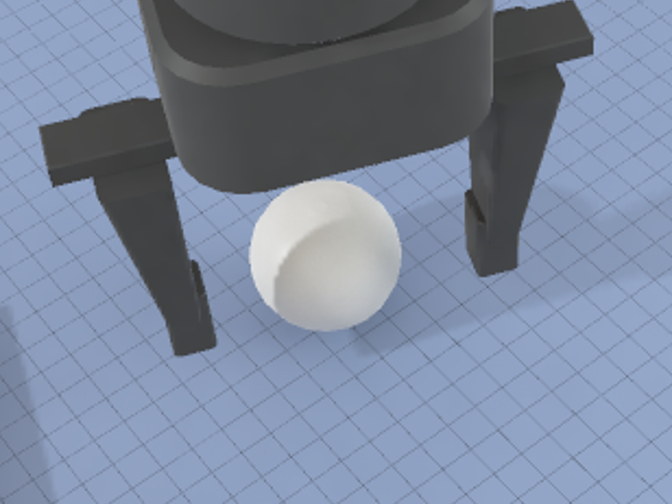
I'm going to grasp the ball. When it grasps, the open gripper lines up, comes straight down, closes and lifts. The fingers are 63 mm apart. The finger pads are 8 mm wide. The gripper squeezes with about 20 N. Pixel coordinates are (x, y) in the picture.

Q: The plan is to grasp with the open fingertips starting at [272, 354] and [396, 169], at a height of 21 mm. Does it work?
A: Yes.
